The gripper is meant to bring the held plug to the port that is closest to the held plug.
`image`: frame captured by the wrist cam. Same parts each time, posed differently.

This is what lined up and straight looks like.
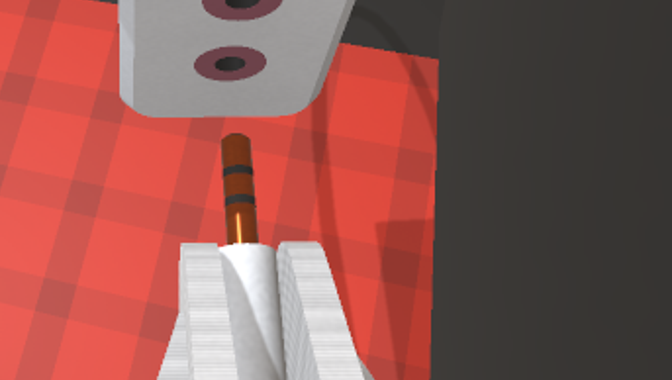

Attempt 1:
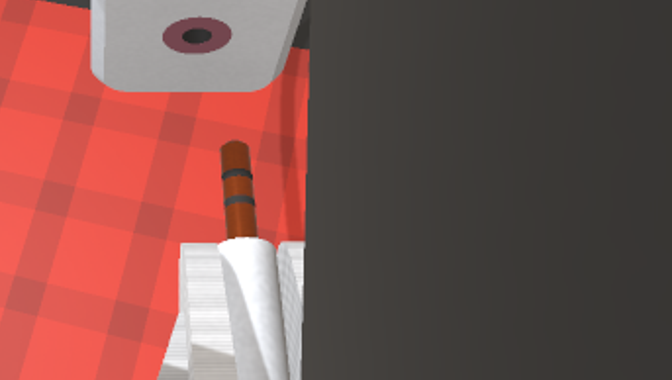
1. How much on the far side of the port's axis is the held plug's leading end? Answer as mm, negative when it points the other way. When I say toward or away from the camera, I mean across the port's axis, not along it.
0.6
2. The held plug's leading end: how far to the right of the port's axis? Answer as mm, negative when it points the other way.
3.7
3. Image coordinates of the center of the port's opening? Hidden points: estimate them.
(197,36)

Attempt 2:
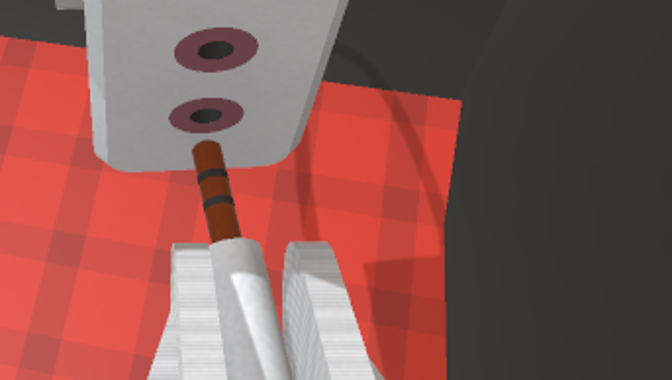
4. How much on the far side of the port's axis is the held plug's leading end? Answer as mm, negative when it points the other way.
3.3
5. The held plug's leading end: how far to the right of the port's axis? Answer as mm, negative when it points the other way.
-0.4
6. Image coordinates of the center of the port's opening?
(206,115)

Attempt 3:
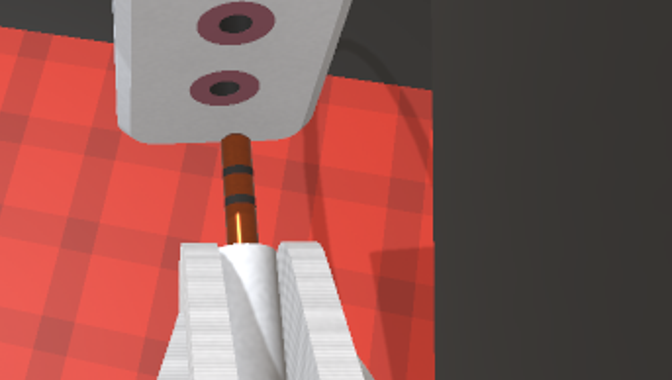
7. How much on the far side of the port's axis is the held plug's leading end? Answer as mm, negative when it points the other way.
-3.7
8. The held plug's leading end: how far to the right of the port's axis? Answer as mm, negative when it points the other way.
0.7
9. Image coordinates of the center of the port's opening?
(224,88)
